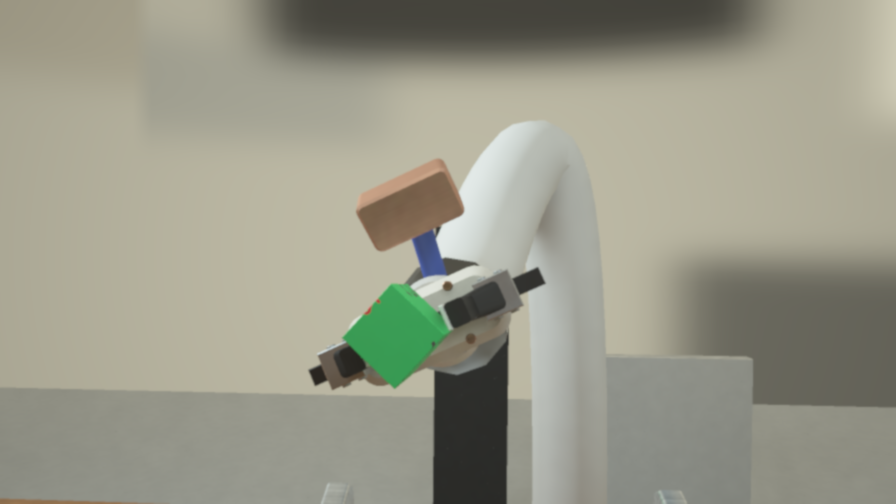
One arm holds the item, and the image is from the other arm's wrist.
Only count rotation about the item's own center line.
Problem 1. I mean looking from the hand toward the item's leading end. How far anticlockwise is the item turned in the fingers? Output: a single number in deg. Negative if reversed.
-23

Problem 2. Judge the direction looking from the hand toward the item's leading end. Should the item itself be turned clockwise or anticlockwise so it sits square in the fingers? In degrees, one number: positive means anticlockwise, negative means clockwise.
23

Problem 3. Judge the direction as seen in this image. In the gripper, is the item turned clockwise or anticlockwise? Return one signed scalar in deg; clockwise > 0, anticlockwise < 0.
-23

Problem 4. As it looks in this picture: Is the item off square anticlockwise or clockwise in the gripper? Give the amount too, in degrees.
23° anticlockwise
